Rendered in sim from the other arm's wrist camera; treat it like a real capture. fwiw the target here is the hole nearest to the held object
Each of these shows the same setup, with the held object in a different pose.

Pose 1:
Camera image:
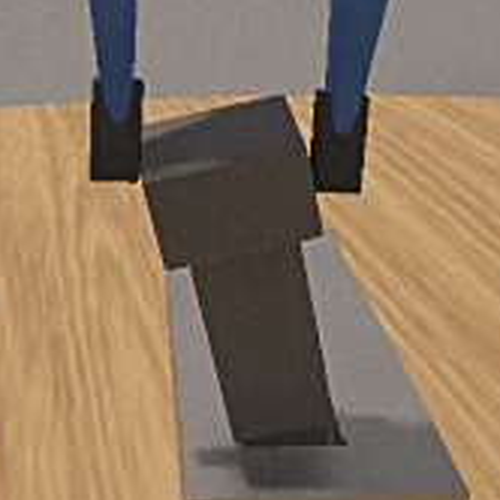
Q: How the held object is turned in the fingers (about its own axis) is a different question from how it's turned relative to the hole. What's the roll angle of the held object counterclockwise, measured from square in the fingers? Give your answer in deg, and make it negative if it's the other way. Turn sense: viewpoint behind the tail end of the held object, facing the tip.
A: 1
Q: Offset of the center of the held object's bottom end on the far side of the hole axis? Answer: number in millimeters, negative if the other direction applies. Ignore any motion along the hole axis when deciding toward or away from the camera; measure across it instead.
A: -1.6
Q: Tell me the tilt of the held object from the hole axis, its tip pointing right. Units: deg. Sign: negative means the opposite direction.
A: 12
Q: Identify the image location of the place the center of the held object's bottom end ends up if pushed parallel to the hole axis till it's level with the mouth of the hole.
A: (277, 425)
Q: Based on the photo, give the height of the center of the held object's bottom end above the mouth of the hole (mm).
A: 5.3

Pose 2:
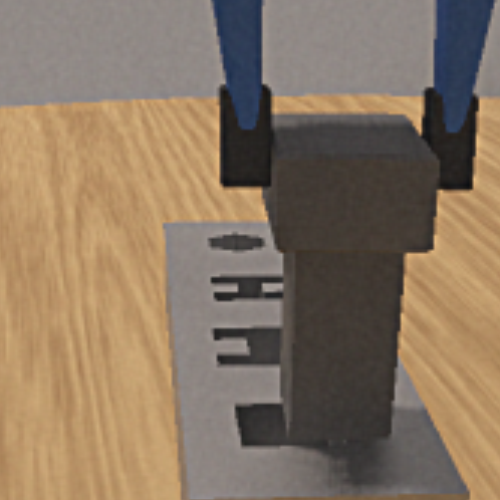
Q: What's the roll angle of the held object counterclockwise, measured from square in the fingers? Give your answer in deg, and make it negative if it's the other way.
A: 0
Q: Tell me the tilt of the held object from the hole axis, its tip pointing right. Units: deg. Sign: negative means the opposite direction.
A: 0
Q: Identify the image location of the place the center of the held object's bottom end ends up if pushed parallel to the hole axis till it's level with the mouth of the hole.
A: (332, 423)
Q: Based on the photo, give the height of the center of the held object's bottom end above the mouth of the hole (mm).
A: 2.5

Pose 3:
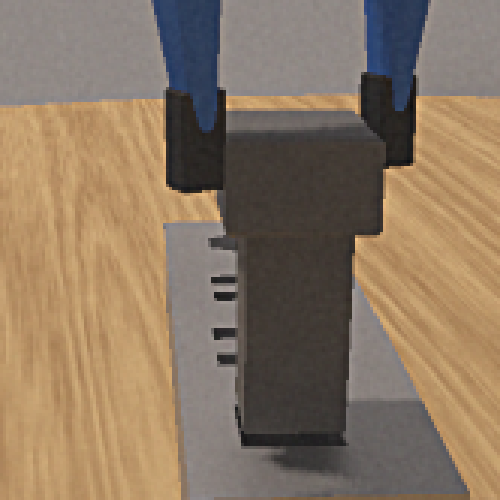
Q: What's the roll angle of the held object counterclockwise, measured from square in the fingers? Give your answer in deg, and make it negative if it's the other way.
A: -27
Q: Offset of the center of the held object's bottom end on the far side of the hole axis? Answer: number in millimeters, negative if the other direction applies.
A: 0.2
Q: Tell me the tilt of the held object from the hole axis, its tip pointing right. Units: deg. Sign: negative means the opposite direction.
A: 0
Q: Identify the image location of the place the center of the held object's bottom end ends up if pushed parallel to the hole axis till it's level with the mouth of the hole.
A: (288, 422)
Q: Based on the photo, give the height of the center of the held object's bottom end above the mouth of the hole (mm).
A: 2.9
